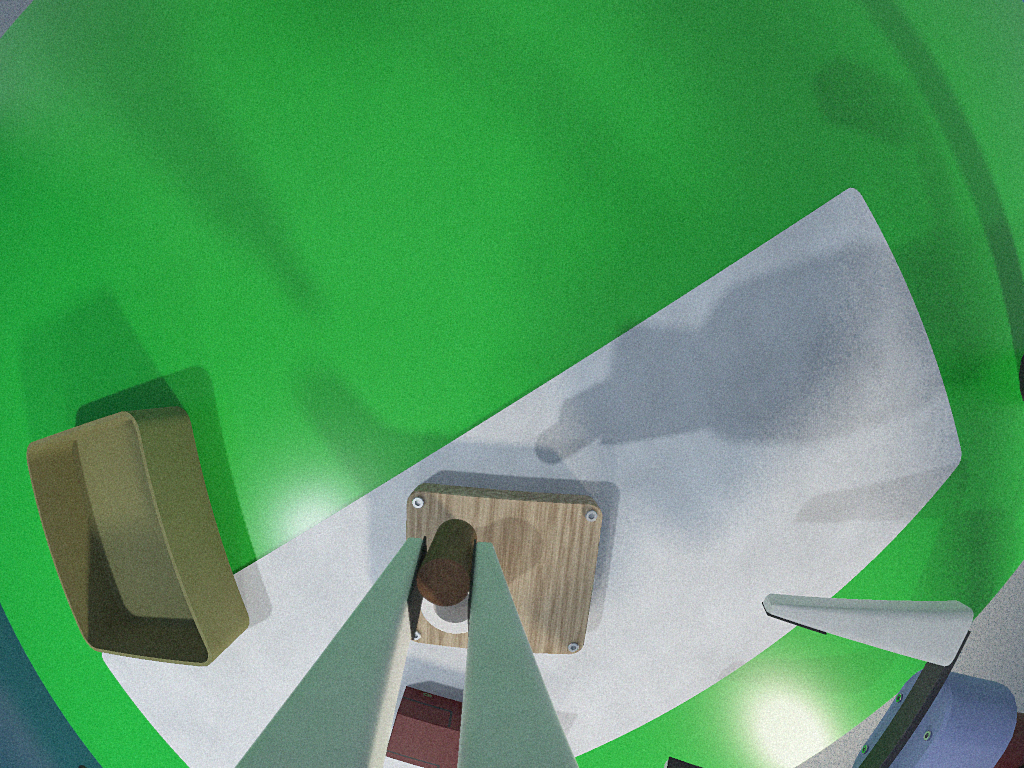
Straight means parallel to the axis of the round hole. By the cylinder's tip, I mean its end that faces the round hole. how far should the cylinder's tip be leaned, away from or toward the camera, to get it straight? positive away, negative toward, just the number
-2.2°
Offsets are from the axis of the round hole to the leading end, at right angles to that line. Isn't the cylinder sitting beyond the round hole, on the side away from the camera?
No
